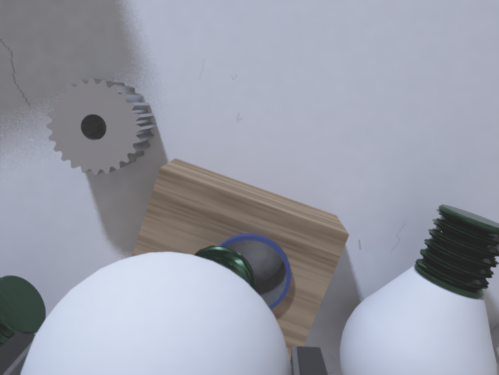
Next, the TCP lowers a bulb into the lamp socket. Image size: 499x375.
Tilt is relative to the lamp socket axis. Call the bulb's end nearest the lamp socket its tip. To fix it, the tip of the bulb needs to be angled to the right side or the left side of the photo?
It needs to be angled to the left side.

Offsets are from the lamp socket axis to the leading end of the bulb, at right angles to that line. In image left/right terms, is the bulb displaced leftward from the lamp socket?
Yes

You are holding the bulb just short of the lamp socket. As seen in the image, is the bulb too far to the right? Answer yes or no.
No

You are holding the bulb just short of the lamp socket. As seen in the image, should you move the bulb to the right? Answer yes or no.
Yes
